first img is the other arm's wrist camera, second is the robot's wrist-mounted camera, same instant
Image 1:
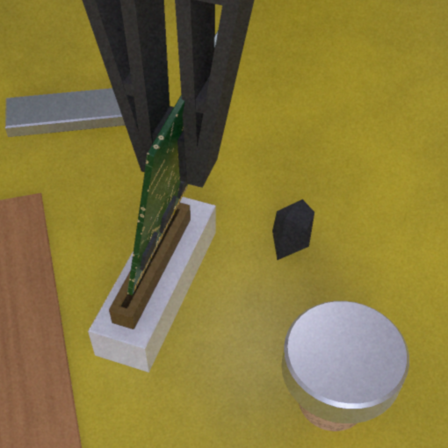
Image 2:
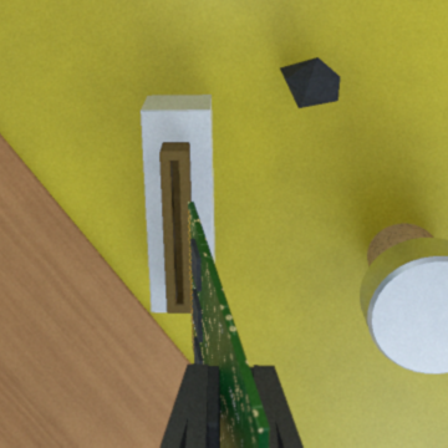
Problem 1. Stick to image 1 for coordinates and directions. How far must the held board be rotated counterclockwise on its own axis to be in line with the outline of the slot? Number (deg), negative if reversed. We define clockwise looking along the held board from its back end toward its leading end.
0

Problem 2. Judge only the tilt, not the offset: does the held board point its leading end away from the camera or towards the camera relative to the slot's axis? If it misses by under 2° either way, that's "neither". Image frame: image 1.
Away

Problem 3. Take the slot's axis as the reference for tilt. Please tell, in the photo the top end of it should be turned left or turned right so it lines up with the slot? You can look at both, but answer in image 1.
left

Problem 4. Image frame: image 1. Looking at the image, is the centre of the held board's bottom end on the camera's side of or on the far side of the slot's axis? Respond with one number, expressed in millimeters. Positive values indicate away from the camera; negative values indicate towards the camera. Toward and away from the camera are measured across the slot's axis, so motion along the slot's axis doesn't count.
-5.6

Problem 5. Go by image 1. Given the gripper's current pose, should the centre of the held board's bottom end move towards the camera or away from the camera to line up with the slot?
Away

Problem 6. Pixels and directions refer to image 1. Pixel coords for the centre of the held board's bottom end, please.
(158, 237)

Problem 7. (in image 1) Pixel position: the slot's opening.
(151, 254)

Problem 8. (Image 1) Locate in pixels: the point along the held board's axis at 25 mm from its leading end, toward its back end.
(168, 189)

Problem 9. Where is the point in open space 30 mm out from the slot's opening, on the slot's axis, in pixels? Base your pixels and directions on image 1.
(143, 190)

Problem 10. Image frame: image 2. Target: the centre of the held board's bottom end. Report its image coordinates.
(192, 277)

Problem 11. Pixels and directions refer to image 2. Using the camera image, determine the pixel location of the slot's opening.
(177, 235)

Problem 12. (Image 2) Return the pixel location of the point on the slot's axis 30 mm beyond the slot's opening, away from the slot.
(166, 302)

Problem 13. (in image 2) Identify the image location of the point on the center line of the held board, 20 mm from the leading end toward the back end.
(207, 332)

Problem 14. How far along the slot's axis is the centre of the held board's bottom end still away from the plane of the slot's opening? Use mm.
14.5 mm

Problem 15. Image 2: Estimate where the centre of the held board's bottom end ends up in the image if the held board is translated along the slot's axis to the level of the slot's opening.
(195, 247)

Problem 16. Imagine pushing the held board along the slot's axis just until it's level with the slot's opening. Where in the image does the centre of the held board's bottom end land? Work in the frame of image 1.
(161, 266)

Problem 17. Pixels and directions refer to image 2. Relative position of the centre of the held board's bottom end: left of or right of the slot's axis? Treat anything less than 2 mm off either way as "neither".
Right

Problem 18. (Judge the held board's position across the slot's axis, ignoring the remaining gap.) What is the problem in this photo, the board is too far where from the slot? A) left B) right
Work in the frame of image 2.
B
